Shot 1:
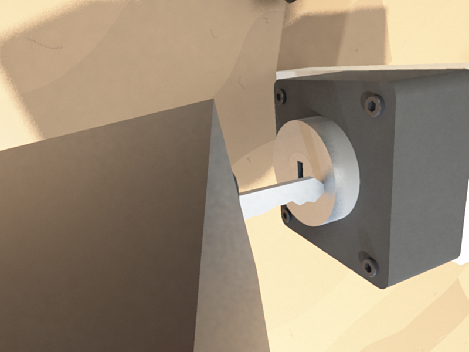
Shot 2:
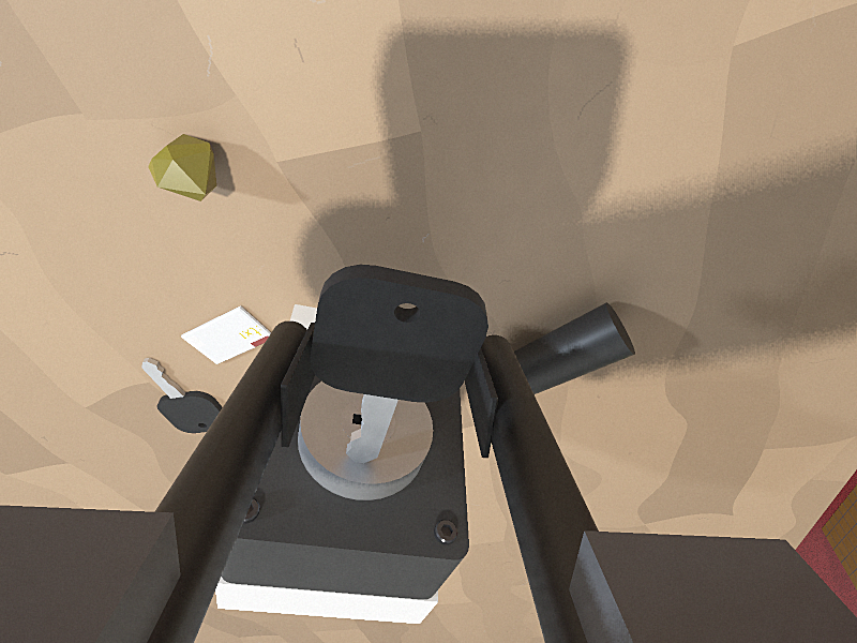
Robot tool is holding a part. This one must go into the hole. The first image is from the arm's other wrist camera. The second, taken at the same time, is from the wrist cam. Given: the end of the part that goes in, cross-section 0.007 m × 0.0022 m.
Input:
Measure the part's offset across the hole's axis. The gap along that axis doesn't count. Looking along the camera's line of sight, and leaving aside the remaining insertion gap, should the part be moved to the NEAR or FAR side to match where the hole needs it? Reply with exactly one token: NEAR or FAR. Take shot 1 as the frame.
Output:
FAR

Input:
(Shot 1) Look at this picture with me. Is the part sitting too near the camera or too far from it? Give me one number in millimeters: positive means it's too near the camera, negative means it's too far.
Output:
+9 mm

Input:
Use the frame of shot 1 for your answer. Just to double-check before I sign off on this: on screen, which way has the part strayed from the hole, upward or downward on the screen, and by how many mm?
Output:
Downward, 5 mm
